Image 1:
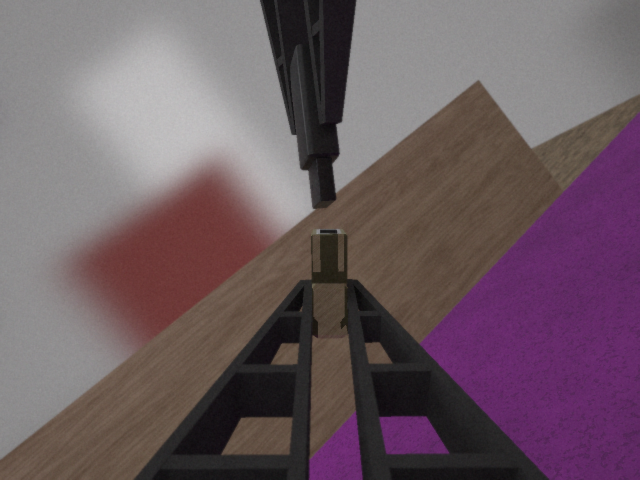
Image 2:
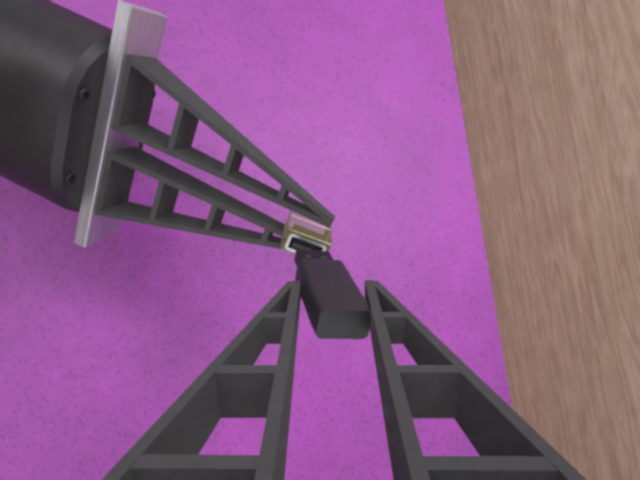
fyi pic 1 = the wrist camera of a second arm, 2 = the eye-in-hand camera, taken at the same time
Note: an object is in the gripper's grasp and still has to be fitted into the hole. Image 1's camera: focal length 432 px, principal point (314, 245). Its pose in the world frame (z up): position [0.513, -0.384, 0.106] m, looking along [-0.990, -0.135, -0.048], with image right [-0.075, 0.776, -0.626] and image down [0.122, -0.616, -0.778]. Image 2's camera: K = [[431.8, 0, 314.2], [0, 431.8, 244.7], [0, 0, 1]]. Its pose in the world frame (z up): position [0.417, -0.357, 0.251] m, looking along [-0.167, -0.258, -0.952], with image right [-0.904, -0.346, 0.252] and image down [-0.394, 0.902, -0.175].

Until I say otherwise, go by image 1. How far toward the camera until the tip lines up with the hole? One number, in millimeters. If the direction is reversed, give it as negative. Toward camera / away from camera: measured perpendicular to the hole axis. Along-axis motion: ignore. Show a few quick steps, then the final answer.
Image 1: tip at (324, 204), hole at (328, 231)
Image 2: tip at (311, 255), hole at (305, 247)
Let g be the gap along the axis, d the offset away from image 1's camera, and s the offset to the right in image 1
s ≈ -1.2 mm
In image 1 it looks 7.5 mm out along the axis: 1.0 g + 0.09 d = 7.5
In image 2 it looks 2.3 mm across the axis (right is positive): 0.95 d - 0.3 s = 2.3
Solving: g = 7.3 mm, d = 2.0 mm
=> 2.0
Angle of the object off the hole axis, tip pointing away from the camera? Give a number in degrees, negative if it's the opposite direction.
-11
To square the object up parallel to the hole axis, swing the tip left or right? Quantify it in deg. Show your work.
Tip at (324, 204)
30 mm back along its center line: (312, 102)
If it were straight, that would be at (322, 94)
The difference has a component of 10.7 px left
At about 3.57 px/mm, that's 10.7 / 3.57 = 3.0 mm
Its tail end leans asin(3.0 / 30) = 6° that way, so its tip points right
=> Left, 6°
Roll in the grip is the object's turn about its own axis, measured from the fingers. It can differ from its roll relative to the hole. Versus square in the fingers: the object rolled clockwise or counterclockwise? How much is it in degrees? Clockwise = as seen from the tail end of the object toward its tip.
Clockwise, 10°
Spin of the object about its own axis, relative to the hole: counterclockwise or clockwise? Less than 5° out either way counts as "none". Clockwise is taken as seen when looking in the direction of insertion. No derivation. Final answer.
Counterclockwise
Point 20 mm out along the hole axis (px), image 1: (327, 158)
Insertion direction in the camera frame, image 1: [0.02, 0.99, 0.12]
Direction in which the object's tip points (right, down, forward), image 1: [0.11, 0.99, -0.08]
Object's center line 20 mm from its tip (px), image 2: (324, 282)
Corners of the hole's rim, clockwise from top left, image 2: (292, 236), (323, 247), (318, 258), (287, 247)
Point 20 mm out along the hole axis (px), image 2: (303, 273)
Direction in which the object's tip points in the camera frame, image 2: [-0.20, -0.39, 0.90]
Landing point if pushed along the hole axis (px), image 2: (312, 246)
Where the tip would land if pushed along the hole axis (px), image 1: (324, 230)
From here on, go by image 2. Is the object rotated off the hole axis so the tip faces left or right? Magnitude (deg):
Left, 13°
